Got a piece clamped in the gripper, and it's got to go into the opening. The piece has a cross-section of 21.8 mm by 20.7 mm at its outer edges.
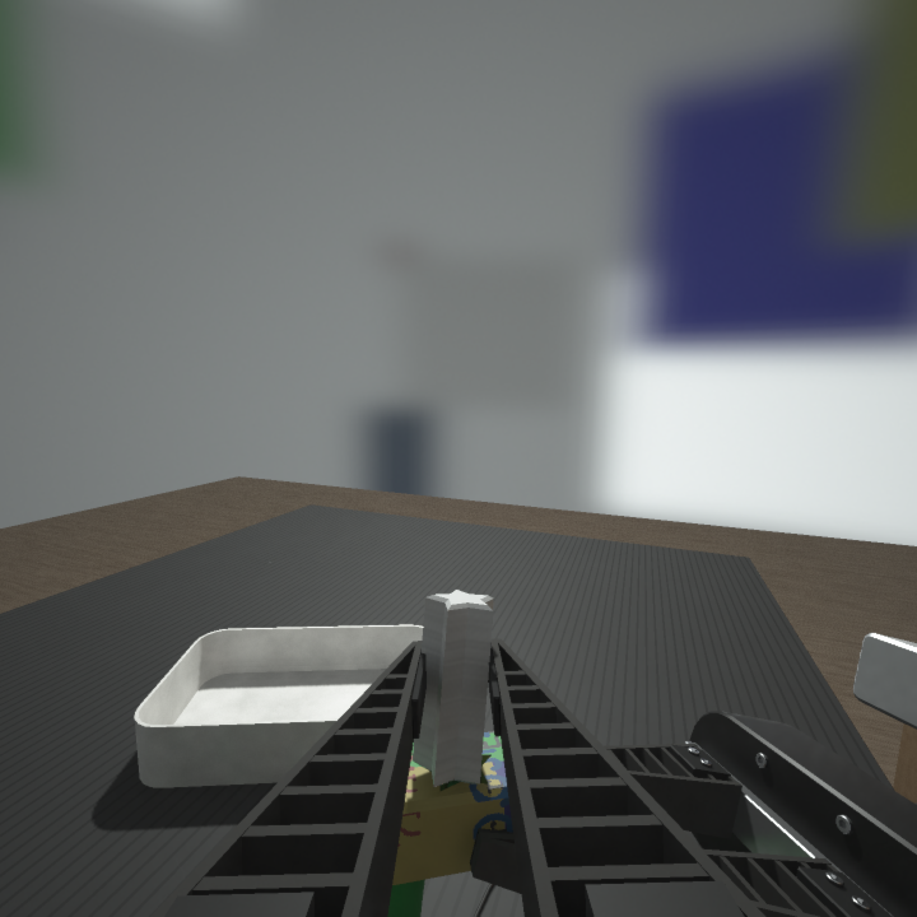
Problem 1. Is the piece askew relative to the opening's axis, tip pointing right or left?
left

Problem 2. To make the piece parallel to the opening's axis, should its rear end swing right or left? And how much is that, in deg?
left, 6.4 degrees

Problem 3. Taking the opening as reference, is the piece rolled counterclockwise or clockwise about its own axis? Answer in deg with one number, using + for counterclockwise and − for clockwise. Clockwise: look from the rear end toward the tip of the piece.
3.5

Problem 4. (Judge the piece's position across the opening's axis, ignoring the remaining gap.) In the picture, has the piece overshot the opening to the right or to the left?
It has overshot to the left.

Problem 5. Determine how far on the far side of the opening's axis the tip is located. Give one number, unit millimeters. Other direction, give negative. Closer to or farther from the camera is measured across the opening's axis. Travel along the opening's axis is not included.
-2.7

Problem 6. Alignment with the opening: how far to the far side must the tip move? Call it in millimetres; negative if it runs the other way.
2.7

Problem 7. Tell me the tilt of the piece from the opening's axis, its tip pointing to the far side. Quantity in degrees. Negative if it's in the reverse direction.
-0.9

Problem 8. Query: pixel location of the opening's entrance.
(458,766)

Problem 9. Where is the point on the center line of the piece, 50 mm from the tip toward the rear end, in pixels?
(462,603)

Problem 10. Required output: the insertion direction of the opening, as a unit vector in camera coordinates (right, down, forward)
[0.03, 1.00, 0.01]

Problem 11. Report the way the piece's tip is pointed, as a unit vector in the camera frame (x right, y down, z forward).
[-0.08, 1.00, -0.01]

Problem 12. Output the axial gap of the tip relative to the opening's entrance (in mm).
1.1 mm

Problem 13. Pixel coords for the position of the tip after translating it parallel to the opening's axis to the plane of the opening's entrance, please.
(449,773)
